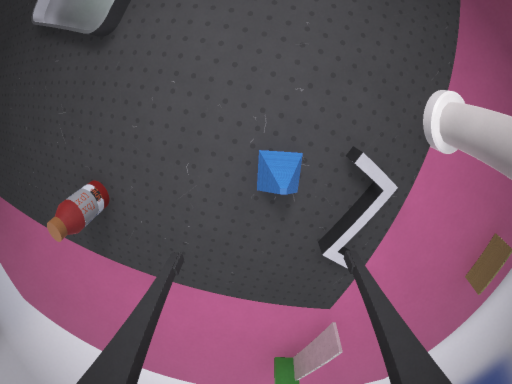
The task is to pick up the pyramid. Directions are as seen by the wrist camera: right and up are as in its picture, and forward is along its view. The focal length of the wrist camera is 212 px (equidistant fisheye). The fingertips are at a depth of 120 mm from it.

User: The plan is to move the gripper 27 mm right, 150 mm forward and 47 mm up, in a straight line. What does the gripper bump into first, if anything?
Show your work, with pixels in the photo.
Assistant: Path of the gripper's tip: [263, 258] to [280, 185]
Height above the table: 145 mm to -10 mm
After 149 mm, a finger hits the table at [320, 185].
Answer: The table
